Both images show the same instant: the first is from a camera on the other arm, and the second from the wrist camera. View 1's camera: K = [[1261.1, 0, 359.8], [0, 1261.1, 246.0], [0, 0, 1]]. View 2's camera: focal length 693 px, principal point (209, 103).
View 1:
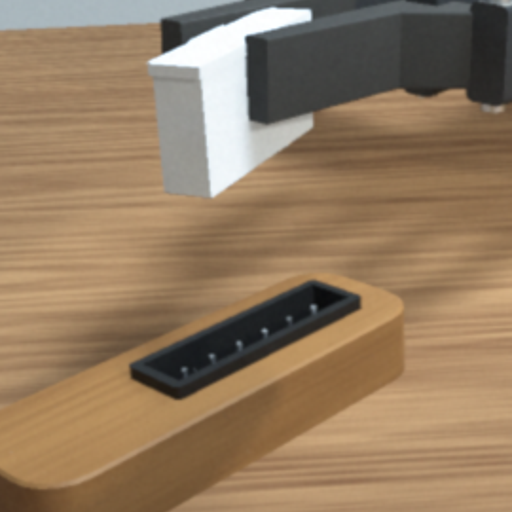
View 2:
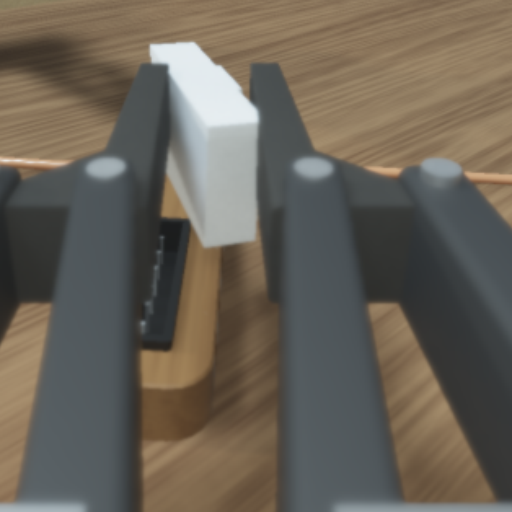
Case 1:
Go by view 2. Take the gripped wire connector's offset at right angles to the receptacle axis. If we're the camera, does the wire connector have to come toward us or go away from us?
away from us
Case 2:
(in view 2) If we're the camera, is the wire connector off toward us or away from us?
toward us
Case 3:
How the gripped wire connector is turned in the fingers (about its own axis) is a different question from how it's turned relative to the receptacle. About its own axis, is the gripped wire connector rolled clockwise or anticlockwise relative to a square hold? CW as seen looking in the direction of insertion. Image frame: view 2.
anticlockwise
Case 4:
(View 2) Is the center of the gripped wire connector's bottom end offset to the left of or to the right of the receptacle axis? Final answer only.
right
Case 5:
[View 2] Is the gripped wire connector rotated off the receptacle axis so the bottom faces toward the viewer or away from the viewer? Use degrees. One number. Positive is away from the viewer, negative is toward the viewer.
0.0
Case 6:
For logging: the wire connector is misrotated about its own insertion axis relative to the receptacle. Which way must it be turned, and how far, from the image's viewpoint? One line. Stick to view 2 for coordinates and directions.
clockwise 19.9 degrees
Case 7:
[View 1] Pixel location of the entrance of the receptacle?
(250, 328)
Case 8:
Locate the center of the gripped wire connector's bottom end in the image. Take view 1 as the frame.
(244, 158)
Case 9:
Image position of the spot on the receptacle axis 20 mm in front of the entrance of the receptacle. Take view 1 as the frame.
(242, 218)
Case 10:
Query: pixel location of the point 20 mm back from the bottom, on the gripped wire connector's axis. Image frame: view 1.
(235, 43)
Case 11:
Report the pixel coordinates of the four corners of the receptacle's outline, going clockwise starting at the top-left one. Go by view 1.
(142, 364), (313, 284), (349, 296), (178, 380)
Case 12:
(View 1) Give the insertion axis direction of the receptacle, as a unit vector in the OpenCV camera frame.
[0.03, 0.92, 0.38]
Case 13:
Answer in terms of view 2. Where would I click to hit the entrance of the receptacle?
(153, 270)
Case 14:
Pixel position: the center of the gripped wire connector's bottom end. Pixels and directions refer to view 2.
(197, 187)
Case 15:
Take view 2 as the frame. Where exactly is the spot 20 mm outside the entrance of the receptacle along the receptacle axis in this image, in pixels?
(153, 186)
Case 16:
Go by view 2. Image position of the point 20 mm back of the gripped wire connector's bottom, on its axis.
(199, 85)
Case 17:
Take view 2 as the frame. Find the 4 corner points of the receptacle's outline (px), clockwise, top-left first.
(145, 219), (183, 222), (163, 335), (114, 331)
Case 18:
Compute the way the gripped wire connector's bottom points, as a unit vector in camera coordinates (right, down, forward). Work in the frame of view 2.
[-0.03, 0.93, 0.37]
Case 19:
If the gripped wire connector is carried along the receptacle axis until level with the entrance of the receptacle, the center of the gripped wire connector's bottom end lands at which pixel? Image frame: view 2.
(194, 302)
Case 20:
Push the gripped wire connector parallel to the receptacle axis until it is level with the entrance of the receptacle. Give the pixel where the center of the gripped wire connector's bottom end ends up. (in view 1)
(254, 295)
